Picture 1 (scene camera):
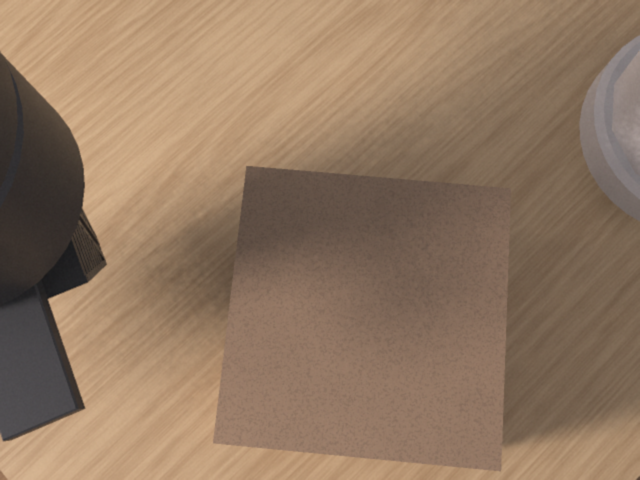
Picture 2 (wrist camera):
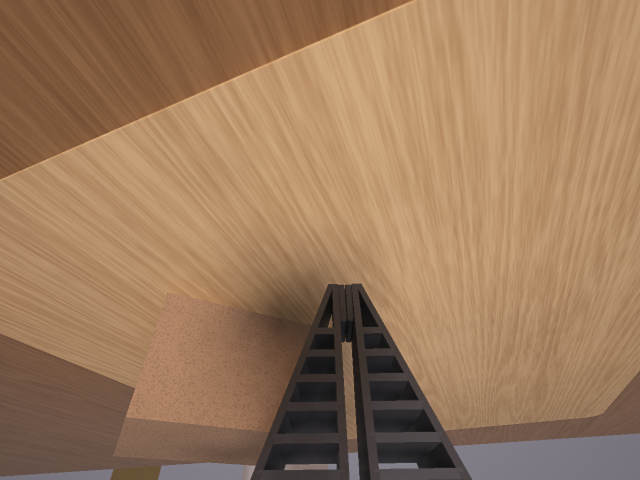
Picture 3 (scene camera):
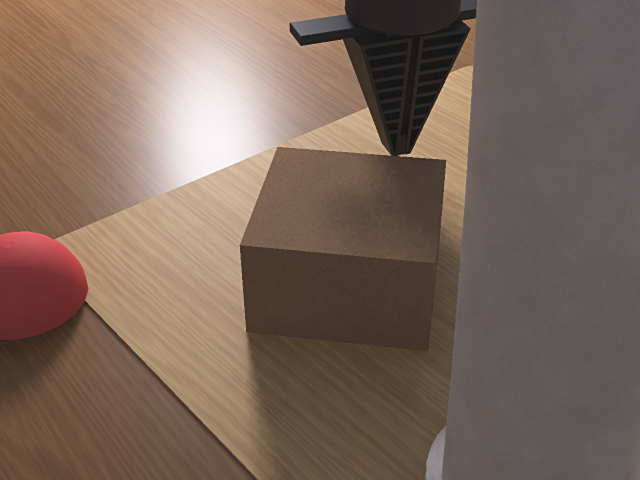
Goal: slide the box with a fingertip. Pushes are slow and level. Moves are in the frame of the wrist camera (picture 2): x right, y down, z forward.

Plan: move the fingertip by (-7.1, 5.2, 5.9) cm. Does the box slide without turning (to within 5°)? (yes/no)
no
